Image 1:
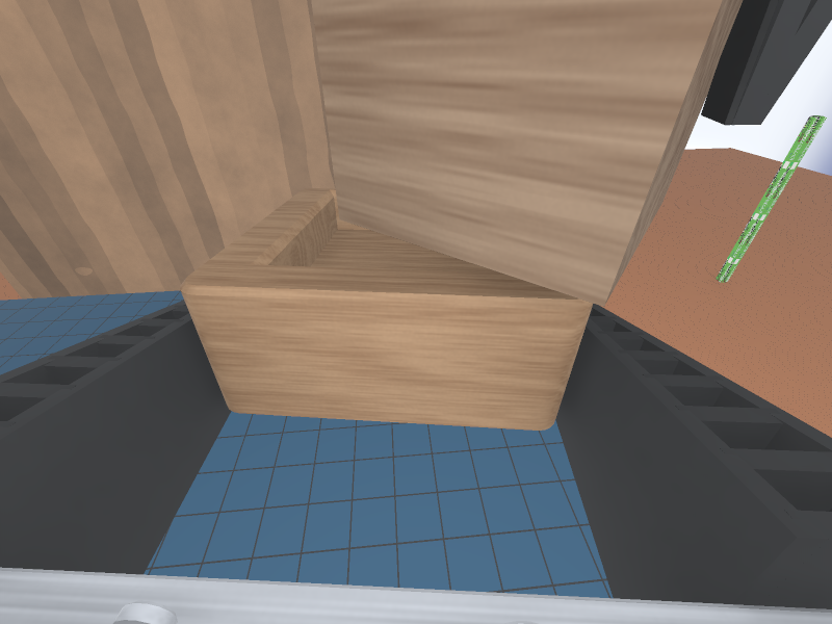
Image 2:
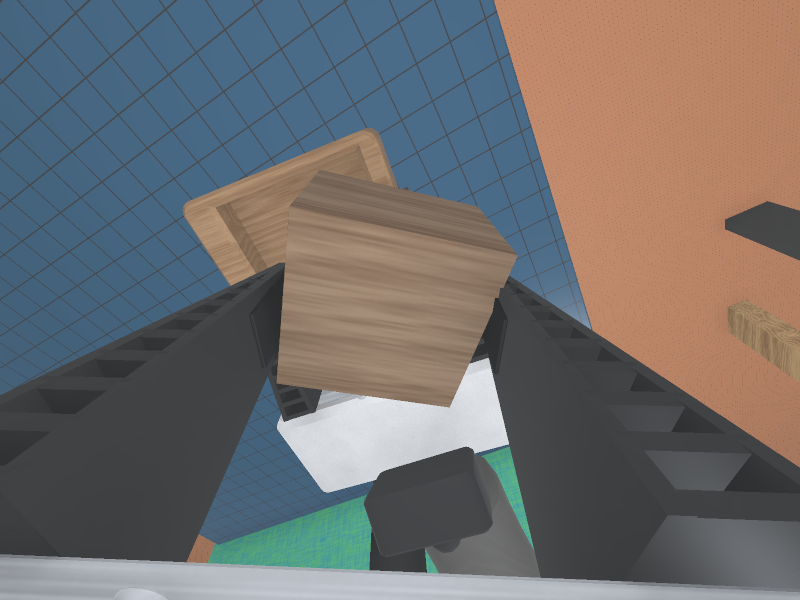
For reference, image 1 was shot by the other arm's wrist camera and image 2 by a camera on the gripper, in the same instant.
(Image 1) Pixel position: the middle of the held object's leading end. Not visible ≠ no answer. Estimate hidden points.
(509, 211)
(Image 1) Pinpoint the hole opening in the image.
(409, 220)
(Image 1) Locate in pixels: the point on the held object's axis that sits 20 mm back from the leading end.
(525, 114)
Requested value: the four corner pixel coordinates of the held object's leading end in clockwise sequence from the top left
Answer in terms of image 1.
(339, 219), (466, 167), (662, 203), (604, 307)
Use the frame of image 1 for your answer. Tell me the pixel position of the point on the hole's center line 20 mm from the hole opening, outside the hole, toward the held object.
(408, 139)
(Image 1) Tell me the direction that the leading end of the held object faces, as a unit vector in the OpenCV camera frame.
[0.00, 0.81, 0.59]
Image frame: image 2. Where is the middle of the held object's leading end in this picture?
(384, 261)
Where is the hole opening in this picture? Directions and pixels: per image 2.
(317, 252)
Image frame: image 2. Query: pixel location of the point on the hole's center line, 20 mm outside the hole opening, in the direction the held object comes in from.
(306, 272)
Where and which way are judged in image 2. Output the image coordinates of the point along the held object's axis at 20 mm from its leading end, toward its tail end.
(384, 286)
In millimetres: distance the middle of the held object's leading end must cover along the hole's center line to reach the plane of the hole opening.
6.3 mm
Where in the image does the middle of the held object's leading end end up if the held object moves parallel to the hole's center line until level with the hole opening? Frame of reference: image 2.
(384, 255)
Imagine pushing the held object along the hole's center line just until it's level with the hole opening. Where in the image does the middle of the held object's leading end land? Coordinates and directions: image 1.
(505, 237)
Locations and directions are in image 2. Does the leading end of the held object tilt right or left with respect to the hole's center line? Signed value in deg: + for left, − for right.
2.1
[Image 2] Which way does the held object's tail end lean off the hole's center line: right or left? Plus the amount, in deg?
2.1° right
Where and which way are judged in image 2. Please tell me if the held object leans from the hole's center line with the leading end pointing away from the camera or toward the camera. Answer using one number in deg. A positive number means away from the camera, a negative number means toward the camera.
-2.5
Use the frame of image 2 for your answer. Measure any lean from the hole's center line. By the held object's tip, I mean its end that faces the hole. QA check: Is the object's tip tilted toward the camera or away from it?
The tip is tilted 2.5° toward the camera.
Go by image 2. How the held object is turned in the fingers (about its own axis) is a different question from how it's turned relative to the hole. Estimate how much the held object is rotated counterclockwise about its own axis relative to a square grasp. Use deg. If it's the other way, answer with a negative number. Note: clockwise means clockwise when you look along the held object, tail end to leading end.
-13.3
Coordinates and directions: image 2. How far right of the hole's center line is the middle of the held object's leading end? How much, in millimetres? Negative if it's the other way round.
25.6
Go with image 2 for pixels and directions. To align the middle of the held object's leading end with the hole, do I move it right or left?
left
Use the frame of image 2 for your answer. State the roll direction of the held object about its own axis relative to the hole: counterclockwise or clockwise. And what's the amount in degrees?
33.1° clockwise
